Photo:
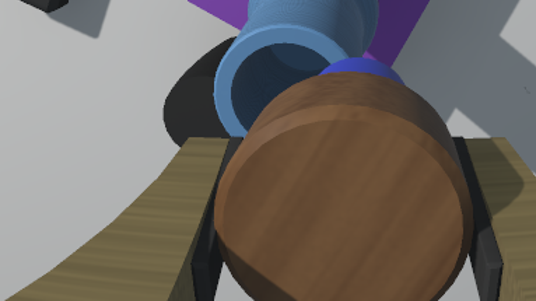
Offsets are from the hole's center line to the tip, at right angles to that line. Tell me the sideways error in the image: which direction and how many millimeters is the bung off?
Right, 10.2 mm
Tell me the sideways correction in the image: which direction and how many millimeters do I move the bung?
Left, 10.2 mm
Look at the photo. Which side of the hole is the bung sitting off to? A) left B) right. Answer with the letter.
B
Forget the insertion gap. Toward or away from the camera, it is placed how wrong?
Too much toward the camera
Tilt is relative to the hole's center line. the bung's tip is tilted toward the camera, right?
no
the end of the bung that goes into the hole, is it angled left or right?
right
